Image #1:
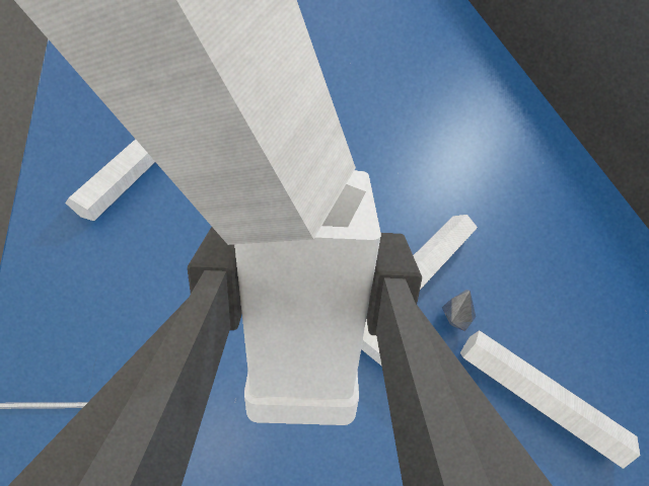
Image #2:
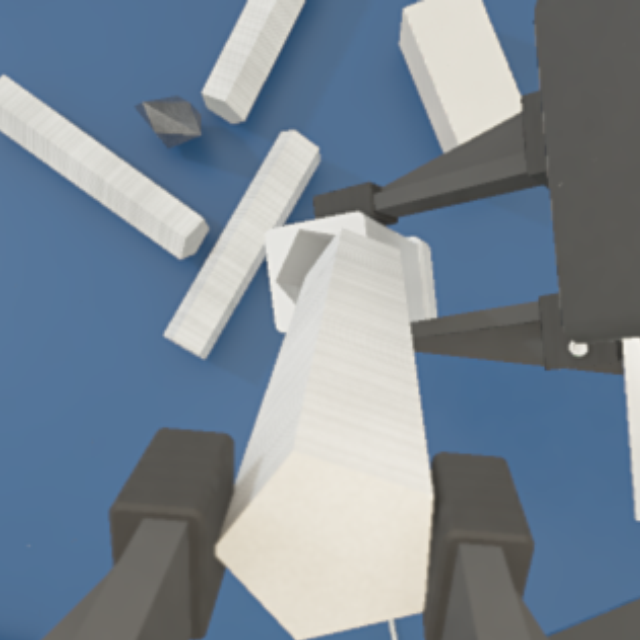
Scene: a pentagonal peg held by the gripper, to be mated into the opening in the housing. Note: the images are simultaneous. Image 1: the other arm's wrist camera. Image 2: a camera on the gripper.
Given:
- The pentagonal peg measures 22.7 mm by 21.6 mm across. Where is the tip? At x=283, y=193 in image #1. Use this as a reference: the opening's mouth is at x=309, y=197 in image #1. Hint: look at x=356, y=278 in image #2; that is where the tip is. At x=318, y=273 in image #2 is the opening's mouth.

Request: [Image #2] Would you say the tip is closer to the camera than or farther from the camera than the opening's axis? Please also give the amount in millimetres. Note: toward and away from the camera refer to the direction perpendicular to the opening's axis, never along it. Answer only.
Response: closer, 12.9 mm
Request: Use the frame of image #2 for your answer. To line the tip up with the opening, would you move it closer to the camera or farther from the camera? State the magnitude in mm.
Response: farther, 12.9 mm
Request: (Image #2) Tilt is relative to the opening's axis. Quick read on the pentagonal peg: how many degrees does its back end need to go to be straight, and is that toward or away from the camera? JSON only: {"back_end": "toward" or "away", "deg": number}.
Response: {"back_end": "away", "deg": 23.1}
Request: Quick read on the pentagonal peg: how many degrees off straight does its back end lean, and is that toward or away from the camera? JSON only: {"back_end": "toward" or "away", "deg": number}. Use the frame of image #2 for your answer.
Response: {"back_end": "toward", "deg": 23.1}
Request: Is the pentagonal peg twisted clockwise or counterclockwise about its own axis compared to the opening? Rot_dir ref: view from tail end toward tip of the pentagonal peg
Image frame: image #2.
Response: clockwise
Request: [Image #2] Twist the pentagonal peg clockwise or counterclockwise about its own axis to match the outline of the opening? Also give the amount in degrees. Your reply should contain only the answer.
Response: counterclockwise, 12.1°
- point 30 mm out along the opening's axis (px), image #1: x=315, y=23
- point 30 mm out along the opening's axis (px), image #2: x=263, y=258
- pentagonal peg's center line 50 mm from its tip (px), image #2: x=350, y=346
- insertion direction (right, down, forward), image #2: [0.30, -0.15, 0.94]
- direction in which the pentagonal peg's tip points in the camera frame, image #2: [-0.01, -0.48, 0.88]
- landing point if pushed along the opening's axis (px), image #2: x=367, y=281
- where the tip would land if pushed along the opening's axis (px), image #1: x=284, y=232
